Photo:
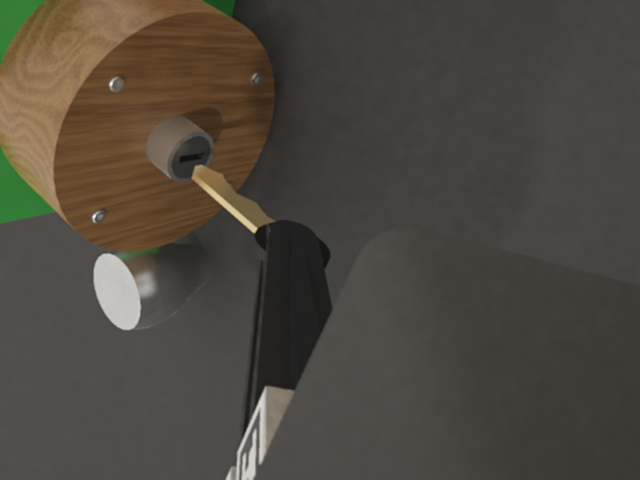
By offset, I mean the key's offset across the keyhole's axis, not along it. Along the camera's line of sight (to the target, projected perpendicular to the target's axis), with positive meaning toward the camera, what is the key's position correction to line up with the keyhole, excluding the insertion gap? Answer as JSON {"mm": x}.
{"mm": -1.1}
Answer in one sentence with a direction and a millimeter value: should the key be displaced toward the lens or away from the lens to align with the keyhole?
It should be displaced 1.1 mm away from the lens.
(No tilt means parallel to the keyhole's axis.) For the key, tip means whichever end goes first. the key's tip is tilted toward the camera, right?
yes
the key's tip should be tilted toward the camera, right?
no
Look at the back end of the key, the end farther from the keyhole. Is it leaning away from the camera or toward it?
Away
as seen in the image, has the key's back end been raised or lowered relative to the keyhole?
it's been lowered.
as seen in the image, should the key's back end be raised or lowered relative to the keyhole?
it should be raised.
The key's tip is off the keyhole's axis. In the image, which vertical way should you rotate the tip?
Down
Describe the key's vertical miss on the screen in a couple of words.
Too far down
